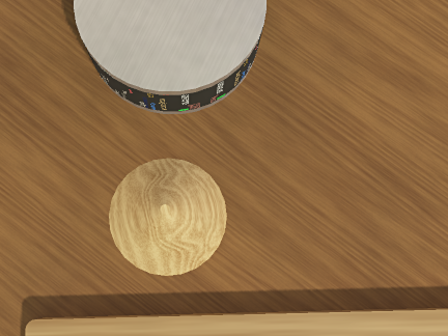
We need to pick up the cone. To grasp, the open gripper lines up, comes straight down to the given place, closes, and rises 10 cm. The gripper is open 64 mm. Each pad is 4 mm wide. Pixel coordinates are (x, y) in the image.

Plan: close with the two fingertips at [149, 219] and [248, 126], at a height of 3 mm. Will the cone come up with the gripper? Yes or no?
No
